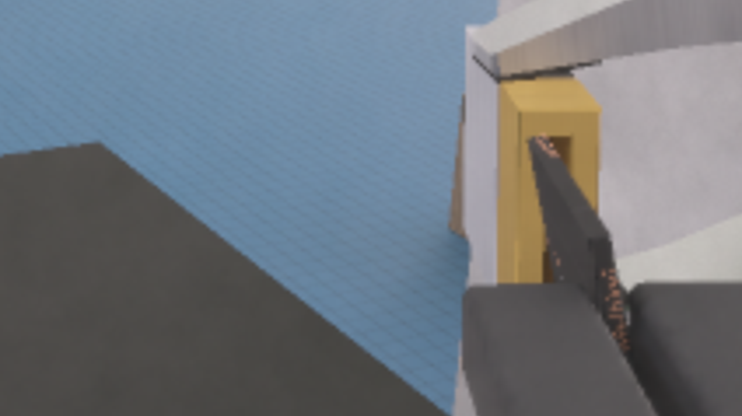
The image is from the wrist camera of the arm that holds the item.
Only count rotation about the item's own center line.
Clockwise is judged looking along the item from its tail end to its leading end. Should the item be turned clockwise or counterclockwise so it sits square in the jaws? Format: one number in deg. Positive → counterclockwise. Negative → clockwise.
-12

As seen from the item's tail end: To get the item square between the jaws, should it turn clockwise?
Yes

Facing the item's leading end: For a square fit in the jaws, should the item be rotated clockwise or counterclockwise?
Counterclockwise

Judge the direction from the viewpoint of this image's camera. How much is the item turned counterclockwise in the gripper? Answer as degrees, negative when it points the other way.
12
